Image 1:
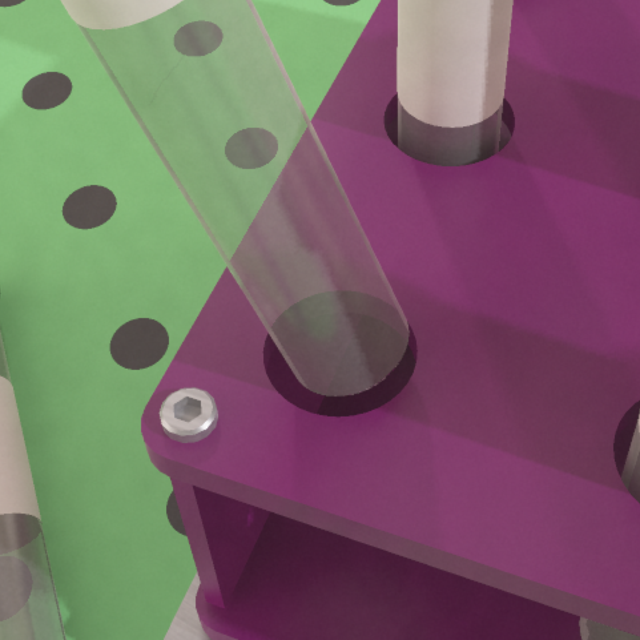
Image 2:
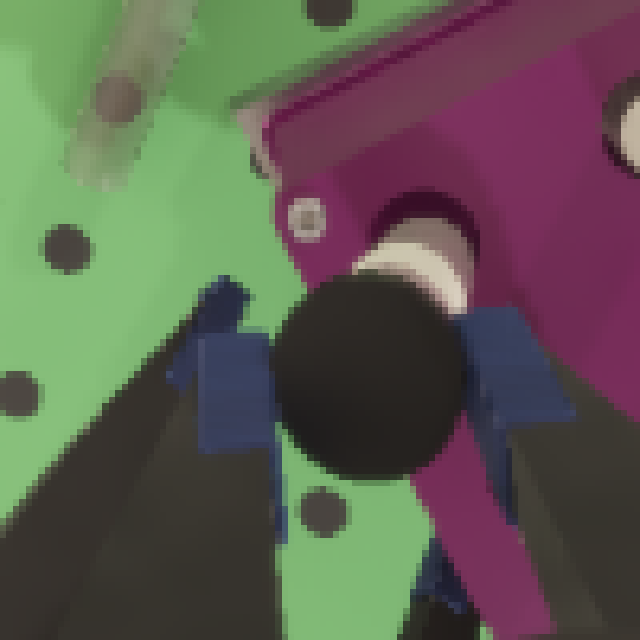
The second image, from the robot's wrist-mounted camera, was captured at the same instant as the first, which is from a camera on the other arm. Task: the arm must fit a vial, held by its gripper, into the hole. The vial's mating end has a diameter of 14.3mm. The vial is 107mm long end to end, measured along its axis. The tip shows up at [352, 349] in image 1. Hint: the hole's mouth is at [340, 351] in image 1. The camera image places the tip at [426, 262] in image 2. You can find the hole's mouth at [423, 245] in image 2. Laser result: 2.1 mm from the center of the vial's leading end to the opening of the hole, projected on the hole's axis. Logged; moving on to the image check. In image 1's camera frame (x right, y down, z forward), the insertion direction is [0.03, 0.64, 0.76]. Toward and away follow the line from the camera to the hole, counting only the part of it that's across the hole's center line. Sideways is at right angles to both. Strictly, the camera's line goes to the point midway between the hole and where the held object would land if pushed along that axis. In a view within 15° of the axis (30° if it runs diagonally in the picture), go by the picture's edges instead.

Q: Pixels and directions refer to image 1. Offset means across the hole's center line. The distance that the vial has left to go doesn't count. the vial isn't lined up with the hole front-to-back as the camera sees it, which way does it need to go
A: back, away from the camera
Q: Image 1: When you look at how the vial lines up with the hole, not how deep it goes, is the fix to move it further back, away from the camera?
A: Yes
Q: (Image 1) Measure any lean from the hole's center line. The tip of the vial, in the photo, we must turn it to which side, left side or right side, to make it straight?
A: left
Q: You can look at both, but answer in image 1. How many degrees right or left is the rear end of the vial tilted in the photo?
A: 18° left.
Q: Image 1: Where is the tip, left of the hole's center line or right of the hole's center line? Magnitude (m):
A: right, 0.001 m
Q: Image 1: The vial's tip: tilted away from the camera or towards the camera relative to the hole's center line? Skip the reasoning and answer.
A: towards
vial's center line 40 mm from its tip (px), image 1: [209, 90]
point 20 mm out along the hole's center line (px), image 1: [333, 239]
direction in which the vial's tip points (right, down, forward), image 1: [0.33, 0.65, 0.68]
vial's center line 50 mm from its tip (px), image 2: [406, 300]
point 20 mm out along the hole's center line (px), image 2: [443, 291]
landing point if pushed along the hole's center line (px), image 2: [424, 257]
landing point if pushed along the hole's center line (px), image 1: [352, 360]
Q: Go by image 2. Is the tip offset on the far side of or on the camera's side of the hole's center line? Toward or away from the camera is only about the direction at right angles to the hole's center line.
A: far side
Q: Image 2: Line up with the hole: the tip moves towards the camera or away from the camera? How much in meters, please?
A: towards, 0.002 m
